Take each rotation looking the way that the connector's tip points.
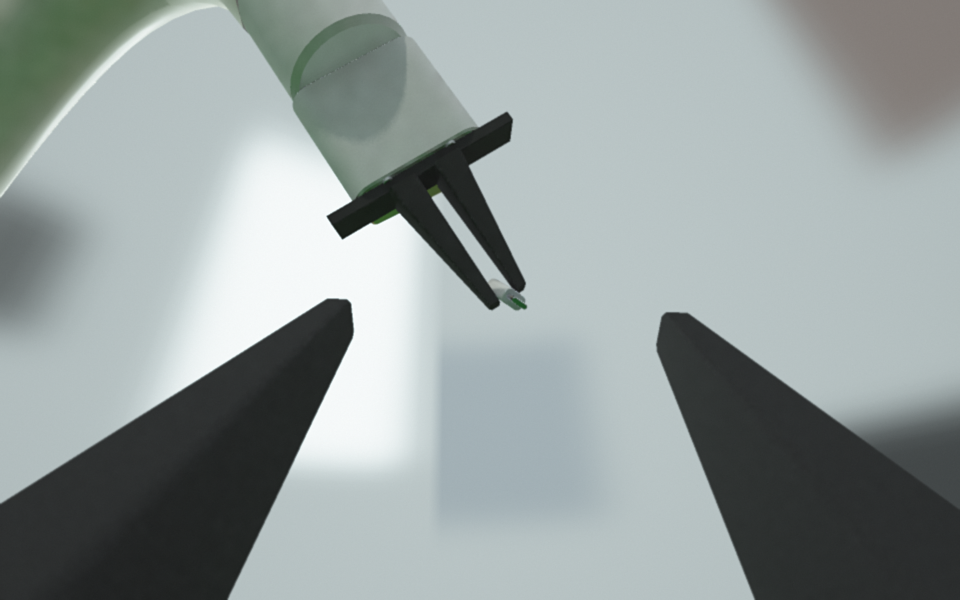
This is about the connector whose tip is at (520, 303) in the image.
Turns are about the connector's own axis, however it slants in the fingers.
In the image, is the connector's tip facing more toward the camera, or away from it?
Toward
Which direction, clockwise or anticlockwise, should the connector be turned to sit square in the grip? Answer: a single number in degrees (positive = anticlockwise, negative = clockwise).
24
